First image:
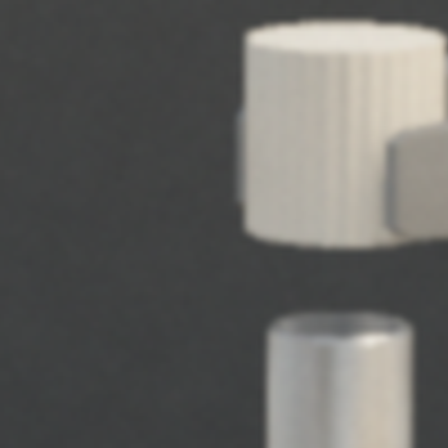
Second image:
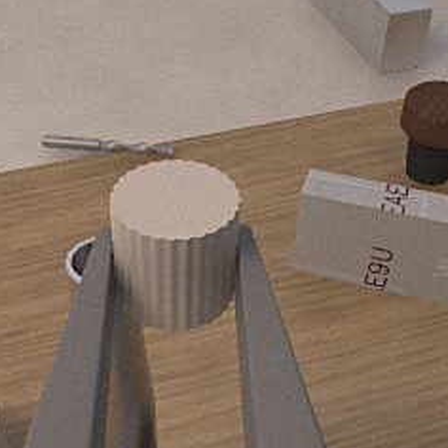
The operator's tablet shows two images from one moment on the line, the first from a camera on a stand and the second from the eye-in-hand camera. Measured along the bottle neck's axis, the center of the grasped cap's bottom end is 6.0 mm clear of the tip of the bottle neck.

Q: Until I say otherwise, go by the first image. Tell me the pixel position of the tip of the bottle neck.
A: [340, 325]

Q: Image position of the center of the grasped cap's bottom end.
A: [343, 228]

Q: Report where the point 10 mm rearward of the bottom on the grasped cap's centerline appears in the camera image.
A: [344, 125]

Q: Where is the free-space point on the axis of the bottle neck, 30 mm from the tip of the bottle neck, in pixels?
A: [343, 3]

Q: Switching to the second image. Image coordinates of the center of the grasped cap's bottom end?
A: [175, 287]

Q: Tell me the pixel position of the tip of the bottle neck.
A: [102, 260]

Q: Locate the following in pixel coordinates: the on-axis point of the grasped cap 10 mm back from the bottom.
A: [175, 240]

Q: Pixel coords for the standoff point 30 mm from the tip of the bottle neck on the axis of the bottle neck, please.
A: [89, 114]

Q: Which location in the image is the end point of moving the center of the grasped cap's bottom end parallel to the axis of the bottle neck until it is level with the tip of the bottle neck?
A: [175, 313]

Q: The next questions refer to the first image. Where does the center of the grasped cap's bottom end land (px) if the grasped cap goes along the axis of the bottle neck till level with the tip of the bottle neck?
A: [343, 289]

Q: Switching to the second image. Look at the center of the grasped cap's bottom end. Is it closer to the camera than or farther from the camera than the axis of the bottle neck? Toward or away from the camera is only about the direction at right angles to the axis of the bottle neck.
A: closer

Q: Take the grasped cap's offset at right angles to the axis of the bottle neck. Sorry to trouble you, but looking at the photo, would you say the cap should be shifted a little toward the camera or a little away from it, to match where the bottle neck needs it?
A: away

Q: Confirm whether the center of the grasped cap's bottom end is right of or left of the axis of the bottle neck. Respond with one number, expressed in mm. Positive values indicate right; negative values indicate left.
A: 12
